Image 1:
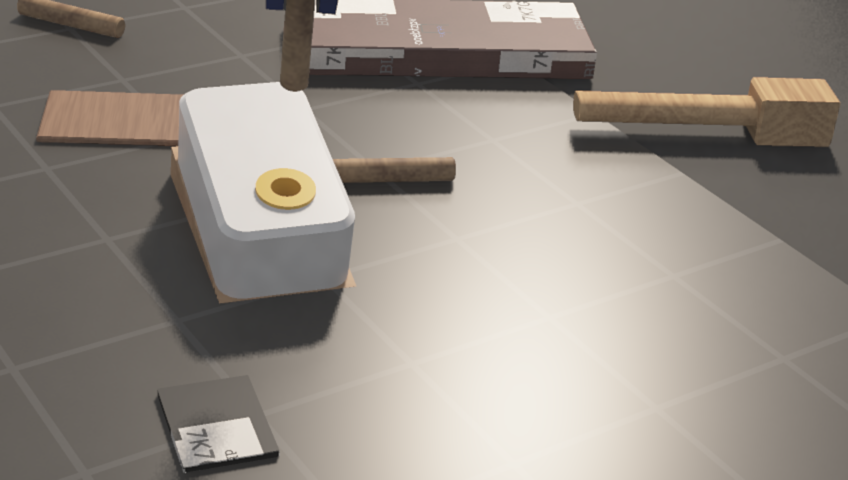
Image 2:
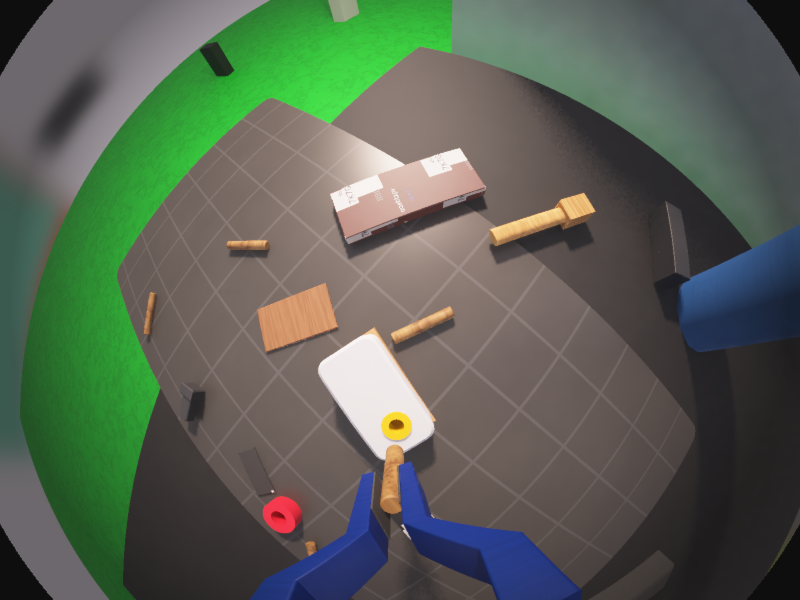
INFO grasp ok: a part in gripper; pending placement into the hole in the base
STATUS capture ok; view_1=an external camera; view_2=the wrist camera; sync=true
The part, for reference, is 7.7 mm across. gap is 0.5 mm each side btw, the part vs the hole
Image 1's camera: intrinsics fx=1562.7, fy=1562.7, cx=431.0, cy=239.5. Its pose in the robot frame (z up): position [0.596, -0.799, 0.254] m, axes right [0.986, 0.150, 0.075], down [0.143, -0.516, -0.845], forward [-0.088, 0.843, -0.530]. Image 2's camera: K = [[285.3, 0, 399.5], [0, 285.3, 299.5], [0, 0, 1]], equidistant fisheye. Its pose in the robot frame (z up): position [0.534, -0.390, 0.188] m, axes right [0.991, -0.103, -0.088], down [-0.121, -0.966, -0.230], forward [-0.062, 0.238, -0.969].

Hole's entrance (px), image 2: (396, 426)
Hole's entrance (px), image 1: (285, 186)
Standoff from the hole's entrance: 35.4 mm
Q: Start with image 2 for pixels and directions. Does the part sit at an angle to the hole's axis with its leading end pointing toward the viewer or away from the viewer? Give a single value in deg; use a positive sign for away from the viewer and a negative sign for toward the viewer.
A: 0
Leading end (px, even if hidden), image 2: (394, 451)
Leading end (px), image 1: (293, 84)
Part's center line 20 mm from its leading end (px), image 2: (393, 472)
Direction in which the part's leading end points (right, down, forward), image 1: [-0.12, 0.75, 0.65]
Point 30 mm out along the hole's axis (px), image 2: (395, 447)
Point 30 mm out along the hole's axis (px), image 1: (293, 101)
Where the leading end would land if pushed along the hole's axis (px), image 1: (285, 186)
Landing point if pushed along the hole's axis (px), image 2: (396, 425)
